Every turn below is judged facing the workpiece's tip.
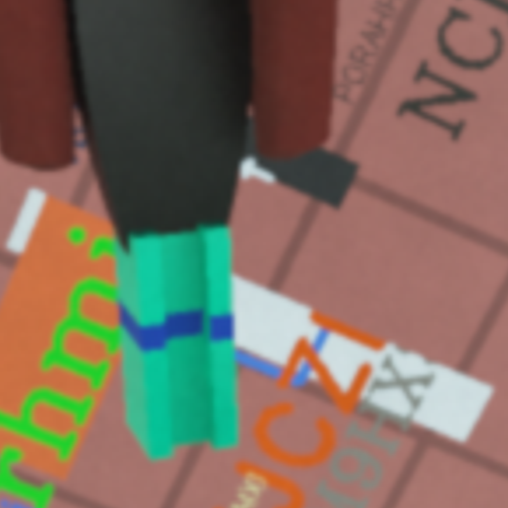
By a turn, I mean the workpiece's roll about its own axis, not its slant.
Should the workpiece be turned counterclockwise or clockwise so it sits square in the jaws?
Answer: counterclockwise
